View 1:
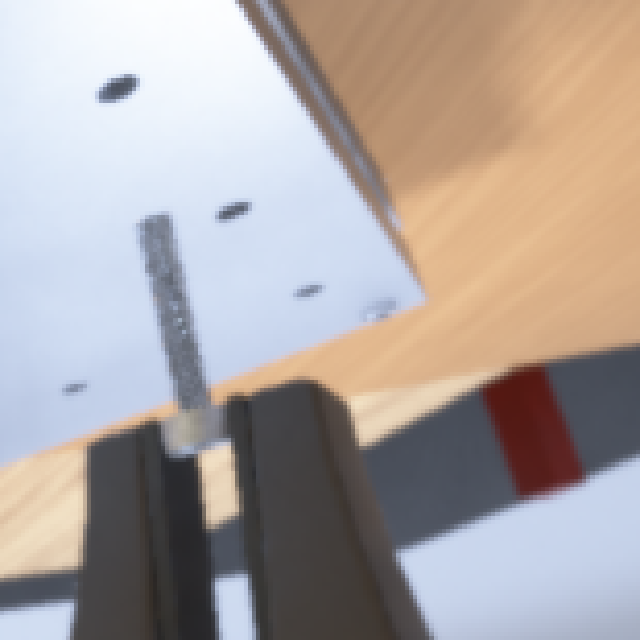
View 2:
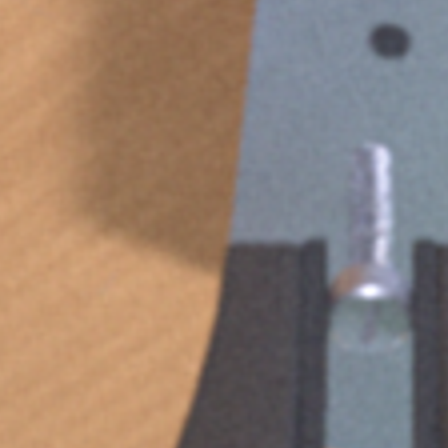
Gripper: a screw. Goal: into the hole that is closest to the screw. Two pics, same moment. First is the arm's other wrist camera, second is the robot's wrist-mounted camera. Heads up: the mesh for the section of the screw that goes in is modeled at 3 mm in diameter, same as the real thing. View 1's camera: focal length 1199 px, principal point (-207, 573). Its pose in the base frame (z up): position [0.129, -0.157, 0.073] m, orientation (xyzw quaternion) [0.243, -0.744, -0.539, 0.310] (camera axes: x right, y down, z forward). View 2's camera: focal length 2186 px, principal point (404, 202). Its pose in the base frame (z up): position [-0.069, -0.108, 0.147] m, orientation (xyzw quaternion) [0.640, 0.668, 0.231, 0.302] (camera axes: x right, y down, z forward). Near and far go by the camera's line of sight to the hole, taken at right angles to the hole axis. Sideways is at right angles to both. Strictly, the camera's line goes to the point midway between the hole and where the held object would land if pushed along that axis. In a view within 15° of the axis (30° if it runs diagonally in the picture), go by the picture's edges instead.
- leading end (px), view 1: (152, 219)
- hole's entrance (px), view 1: (118, 89)
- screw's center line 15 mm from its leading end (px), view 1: (194, 403)
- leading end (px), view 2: (370, 158)
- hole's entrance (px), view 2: (389, 41)
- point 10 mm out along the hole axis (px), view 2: (374, 128)
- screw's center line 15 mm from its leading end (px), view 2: (370, 288)
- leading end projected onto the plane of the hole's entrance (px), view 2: (389, 50)
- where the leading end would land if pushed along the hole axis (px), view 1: (112, 85)
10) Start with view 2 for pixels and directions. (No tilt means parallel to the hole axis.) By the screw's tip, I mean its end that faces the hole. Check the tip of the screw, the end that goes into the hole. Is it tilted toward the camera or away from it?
Away from it
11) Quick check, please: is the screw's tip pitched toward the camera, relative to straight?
No
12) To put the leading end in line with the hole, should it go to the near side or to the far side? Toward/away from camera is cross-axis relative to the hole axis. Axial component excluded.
near side
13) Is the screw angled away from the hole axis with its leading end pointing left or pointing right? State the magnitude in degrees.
left, 6 deg
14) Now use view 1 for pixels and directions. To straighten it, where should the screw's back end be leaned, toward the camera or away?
It should be leaned toward the camera.
